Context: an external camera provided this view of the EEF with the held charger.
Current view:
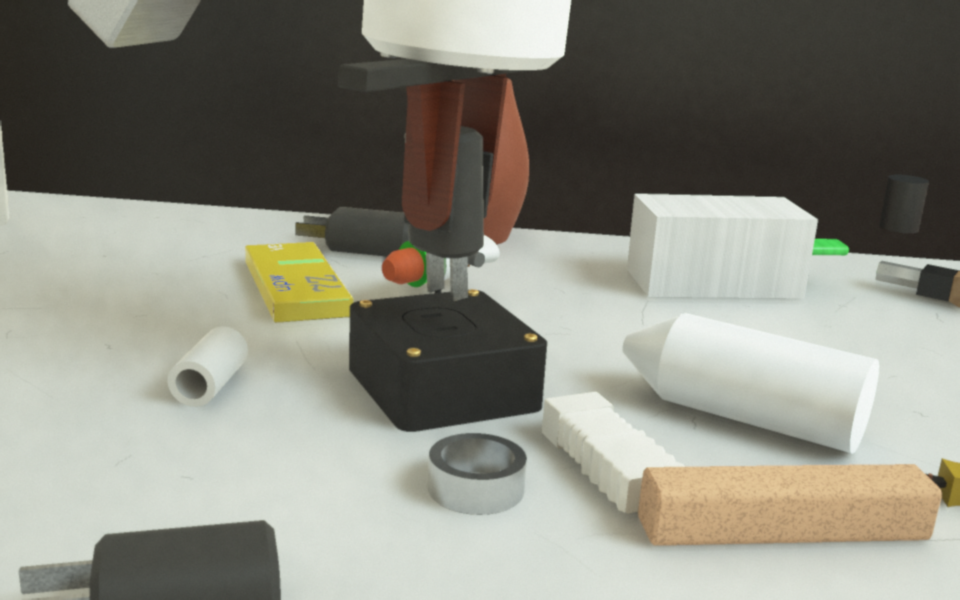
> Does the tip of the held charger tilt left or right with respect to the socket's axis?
right

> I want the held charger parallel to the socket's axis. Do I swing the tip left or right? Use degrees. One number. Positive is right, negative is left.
-4

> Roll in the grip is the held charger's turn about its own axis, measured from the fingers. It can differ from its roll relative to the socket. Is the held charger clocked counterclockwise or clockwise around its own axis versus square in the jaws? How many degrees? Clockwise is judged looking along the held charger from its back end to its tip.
24 degrees clockwise

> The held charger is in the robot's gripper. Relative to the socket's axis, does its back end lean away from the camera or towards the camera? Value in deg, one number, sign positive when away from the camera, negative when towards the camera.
0

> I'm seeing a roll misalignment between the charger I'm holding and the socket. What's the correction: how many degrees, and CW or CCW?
15° CW

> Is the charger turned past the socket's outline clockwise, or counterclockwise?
counterclockwise

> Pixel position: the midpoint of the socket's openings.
(438, 322)

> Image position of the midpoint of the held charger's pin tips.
(447, 295)

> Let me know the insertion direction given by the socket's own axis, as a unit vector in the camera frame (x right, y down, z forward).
[-0.05, 0.93, 0.35]

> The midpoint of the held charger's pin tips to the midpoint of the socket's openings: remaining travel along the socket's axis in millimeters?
9 mm

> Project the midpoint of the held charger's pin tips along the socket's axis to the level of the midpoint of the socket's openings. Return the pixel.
(446, 321)
